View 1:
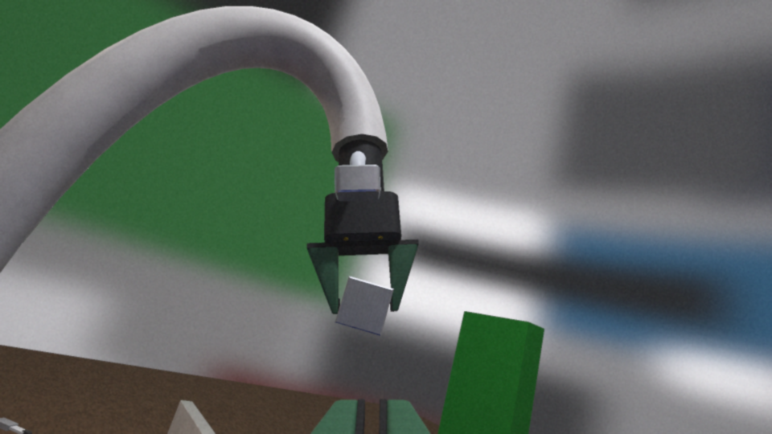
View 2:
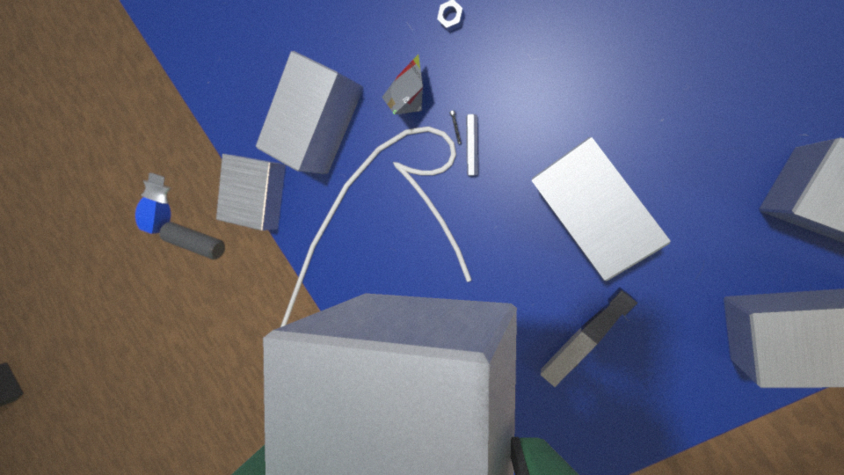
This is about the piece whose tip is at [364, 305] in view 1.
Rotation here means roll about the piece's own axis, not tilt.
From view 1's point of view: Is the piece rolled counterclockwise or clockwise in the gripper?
clockwise
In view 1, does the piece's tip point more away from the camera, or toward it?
toward
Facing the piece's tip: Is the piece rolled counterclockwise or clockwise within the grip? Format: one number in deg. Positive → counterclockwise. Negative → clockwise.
-18
